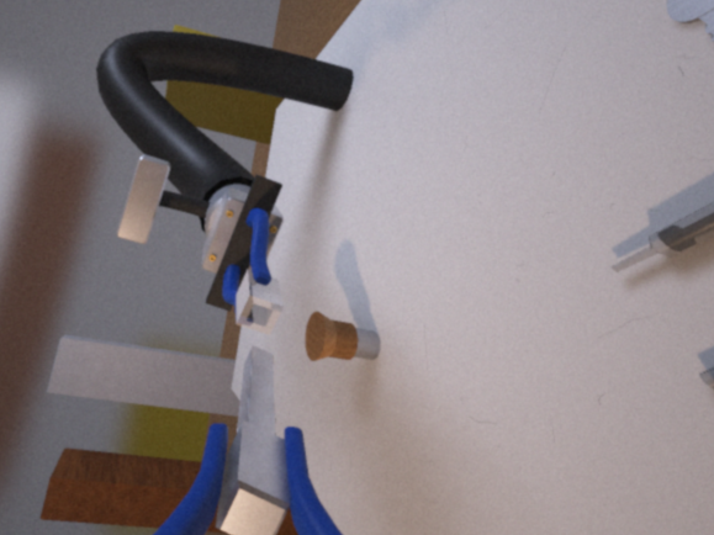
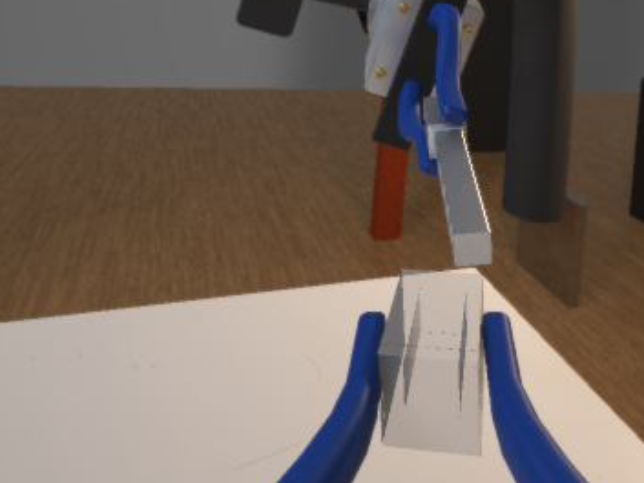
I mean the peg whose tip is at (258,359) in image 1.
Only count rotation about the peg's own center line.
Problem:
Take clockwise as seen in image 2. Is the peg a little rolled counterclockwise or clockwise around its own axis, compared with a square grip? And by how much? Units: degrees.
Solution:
Counterclockwise, 24 degrees
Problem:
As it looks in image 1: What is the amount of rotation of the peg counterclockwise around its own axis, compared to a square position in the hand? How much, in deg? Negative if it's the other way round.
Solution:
-24
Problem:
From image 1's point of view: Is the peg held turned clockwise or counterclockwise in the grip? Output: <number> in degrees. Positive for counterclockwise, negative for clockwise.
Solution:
-24
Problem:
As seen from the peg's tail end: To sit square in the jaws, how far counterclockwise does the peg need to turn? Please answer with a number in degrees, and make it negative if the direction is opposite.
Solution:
24
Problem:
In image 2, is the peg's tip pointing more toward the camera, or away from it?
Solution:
Toward
